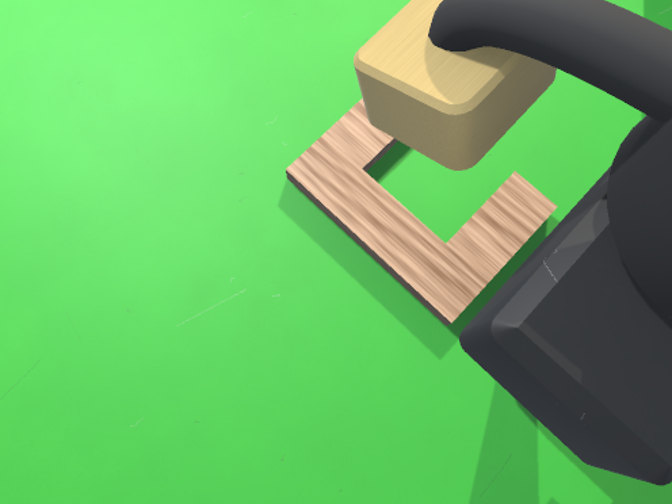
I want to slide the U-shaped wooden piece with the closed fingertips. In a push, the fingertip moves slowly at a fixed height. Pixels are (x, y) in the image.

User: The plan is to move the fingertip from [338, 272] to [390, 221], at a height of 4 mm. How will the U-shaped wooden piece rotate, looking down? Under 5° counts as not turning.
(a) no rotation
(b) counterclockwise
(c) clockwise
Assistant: a
